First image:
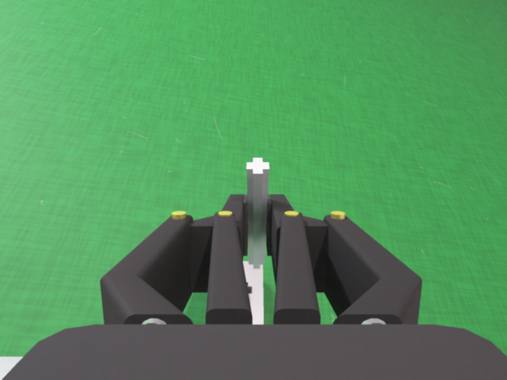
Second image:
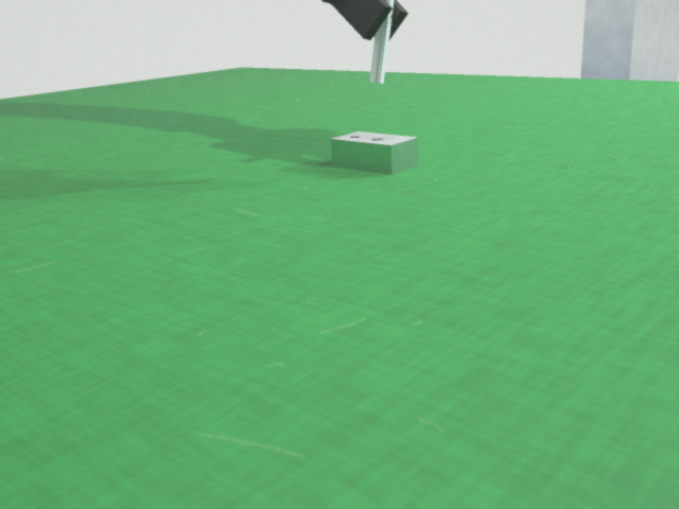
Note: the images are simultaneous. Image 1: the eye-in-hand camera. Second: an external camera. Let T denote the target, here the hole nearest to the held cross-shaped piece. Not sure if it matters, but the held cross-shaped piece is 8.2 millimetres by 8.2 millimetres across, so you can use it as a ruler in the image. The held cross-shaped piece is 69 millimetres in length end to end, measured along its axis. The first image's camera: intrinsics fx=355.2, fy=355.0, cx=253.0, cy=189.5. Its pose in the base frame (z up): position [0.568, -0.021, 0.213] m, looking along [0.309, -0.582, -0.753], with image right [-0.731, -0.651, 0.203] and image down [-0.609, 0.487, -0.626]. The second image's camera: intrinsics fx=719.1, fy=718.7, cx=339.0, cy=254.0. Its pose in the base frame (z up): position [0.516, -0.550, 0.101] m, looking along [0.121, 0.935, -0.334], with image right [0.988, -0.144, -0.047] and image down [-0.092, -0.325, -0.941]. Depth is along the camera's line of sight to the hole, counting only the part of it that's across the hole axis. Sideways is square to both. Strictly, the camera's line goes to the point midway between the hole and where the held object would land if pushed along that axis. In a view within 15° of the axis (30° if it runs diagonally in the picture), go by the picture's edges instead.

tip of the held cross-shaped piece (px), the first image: (256, 261)
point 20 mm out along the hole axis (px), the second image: (377, 107)
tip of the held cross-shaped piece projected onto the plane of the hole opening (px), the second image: (378, 139)
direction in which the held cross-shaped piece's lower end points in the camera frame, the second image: [-0.11, 0.97, 0.21]
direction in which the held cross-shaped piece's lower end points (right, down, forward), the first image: [0.00, 0.67, 0.74]
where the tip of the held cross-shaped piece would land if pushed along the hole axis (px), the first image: (244, 289)
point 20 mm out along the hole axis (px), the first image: (251, 274)
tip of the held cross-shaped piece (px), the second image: (376, 82)
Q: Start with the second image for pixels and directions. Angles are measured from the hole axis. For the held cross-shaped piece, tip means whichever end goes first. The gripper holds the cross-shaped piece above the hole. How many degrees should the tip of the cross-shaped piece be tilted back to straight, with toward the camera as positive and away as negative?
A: -8°
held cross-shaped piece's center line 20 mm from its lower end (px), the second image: (380, 48)
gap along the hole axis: 35 mm
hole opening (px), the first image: (244, 289)
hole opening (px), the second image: (378, 139)
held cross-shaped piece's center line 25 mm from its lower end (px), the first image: (256, 233)
